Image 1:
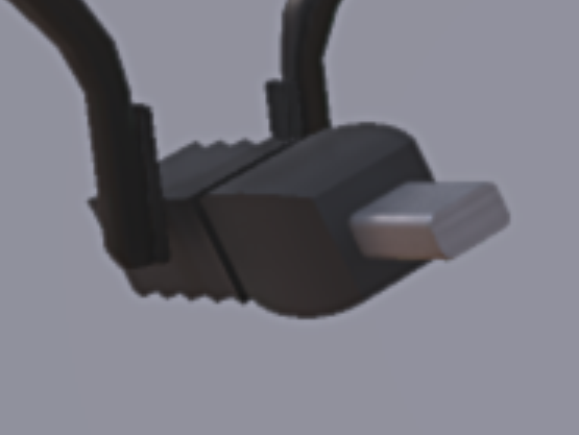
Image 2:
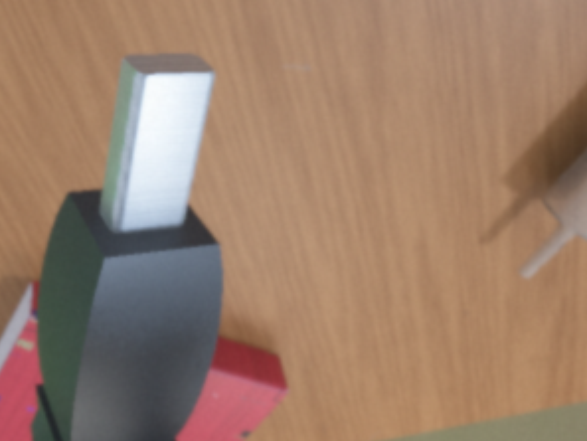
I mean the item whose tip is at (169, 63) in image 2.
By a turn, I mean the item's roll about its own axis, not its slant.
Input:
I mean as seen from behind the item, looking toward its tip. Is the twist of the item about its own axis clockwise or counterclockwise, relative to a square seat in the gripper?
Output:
clockwise

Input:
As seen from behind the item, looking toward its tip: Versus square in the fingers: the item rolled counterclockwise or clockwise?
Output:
clockwise

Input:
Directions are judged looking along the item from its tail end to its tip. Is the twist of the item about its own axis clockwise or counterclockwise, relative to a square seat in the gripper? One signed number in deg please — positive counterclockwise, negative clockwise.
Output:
-18

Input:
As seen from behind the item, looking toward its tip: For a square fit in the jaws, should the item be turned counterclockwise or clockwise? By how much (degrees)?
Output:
counterclockwise, 18 degrees
